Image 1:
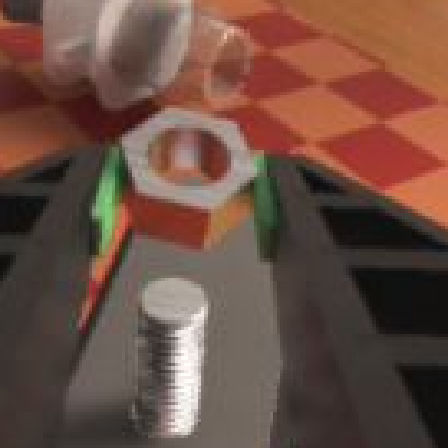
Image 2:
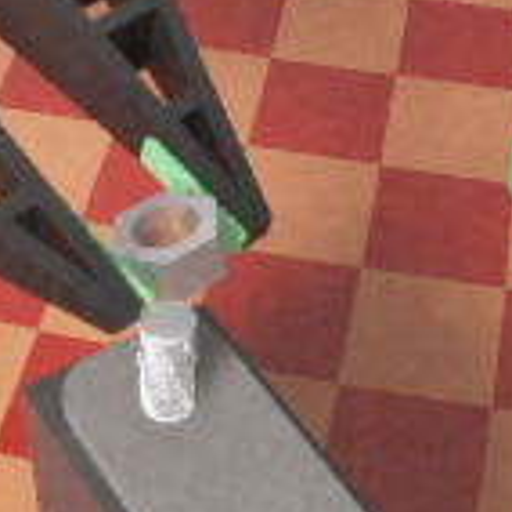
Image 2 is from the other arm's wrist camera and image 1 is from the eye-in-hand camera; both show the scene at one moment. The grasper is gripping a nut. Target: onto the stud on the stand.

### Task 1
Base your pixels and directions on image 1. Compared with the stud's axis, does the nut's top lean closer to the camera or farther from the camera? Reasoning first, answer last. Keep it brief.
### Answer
Lower end at (182, 198)
10 mm back along its center line: (192, 134)
If it were straight, that would be at (188, 118)
The difference has a component of 12.7 px closer to the camera
At about 4.93 px/mm, that's 12.7 / 4.93 = 2.6 mm
Its top leans asin(2.6 / 10) = 15° that way, so its lower end points farther from the camera
So: Closer
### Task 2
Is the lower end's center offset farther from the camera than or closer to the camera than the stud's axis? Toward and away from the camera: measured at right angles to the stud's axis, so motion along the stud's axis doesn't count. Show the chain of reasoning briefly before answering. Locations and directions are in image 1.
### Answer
Image 1: lower end at (182, 198), stud at (173, 299)
Image 2: lower end at (176, 267), stud at (167, 319)
Let g be the gap along the axis, d the offset away from image 1's camera, and s the offset to the right in image 1
s ≈ 0.1 mm
In image 1 it looks 10.7 mm out along the axis: 0.75 g + 0.66 d = 10.7
In image 2 it looks 6.4 mm out along the axis: 0.63 g - 0.6 d - 0.5 s = 6.4
Solving: g = 12.3 mm, d = 2.2 mm
So: Farther
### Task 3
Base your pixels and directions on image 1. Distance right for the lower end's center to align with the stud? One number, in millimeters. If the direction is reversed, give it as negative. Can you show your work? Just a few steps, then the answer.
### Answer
Lower end at (182, 198), stud at (173, 299)
Gap along the axis ≈ 12.4 mm
Pushed straight on, it lands at (175, 286)
Its miss has a component of 0.9 px right
Scale that way ≈ 8.83 px/mm
Offset = 0.9 / 8.83 = 0.1 mm
So: -0.1
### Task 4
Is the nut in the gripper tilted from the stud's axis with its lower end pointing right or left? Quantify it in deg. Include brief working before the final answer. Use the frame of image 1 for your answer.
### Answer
Lower end at (182, 198)
10 mm back along its center line: (192, 134)
If it were straight, that would be at (188, 118)
The difference has a component of 4.8 px right
At about 9.81 px/mm, that's 4.8 / 9.81 = 0.5 mm
Its top leans asin(0.5 / 10) = 3° that way, so its lower end points left
So: Left, 3°
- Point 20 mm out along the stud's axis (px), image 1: (185, 148)
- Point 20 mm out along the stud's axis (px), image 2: (165, 216)
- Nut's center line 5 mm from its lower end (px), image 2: (168, 236)
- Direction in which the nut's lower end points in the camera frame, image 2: [0.26, 0.85, 0.45]
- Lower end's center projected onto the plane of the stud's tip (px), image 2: (177, 329)
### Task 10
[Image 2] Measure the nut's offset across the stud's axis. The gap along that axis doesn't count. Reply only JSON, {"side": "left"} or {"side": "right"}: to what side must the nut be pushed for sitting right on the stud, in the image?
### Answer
{"side": "left"}
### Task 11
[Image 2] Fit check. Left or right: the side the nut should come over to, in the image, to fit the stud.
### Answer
Left
